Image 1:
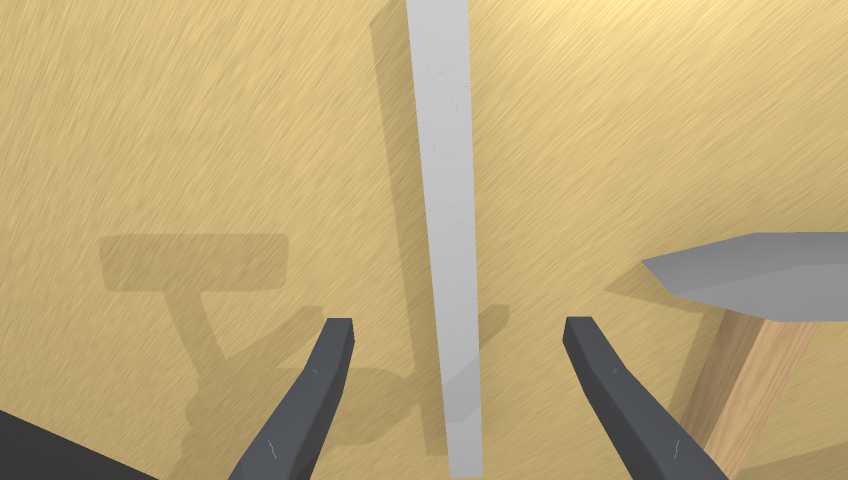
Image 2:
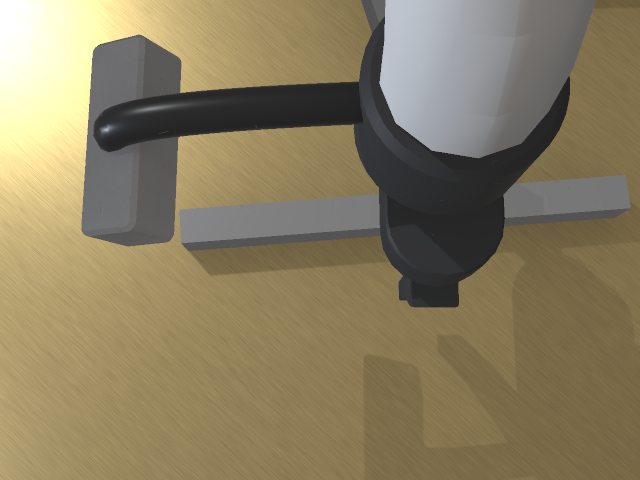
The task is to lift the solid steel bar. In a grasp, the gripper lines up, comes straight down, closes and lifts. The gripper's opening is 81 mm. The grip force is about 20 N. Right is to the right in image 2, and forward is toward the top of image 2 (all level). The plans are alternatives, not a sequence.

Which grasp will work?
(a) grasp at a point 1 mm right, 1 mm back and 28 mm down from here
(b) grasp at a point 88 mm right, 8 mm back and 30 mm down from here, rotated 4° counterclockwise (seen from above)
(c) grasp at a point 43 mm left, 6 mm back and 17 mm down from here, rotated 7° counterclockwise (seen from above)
(a)
